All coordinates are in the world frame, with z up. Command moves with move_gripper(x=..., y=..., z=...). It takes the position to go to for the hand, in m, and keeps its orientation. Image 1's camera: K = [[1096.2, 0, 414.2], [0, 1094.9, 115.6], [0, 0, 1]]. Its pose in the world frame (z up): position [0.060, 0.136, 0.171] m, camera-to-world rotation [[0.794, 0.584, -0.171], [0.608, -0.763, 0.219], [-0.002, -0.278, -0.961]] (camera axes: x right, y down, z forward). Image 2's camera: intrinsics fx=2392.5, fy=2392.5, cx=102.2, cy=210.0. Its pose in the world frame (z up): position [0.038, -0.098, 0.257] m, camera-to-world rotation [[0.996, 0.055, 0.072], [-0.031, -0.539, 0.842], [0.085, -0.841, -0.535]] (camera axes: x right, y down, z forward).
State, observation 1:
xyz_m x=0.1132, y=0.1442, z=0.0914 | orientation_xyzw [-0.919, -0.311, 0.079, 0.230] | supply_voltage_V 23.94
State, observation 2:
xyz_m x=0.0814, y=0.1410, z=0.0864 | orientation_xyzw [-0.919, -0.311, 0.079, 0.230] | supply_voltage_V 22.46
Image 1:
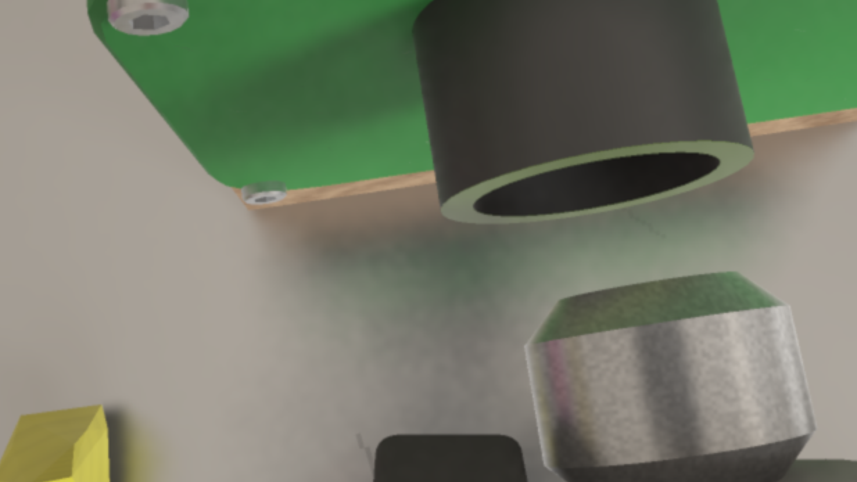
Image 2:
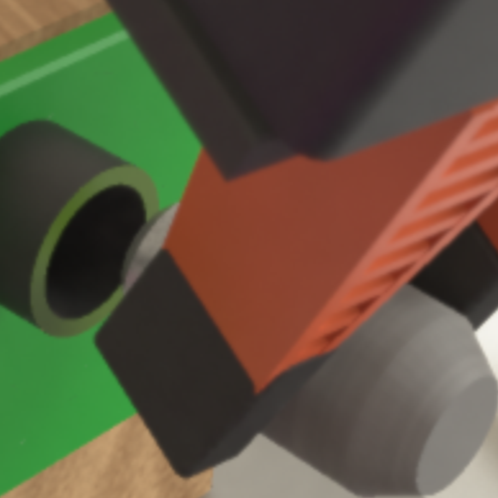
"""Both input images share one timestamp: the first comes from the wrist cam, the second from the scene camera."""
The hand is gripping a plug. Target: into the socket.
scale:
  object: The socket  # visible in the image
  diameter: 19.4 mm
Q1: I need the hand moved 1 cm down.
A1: move_gripper(x=0.0814, y=0.1410, z=0.0764)
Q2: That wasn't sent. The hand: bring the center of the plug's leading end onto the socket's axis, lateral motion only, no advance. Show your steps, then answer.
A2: Now at x=0.0814, y=0.1410, z=0.0864
Move by x=-0.0010, y=-0.0011, z=-0.0040
x: 0.0814 - 0.0010 = 0.0804
y: 0.1410 - 0.0011 = 0.1399
z: 0.0864 - 0.0040 = 0.0824
So: move_gripper(x=0.0804, y=0.1399, z=0.0824)
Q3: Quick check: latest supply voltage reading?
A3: 22.46 V
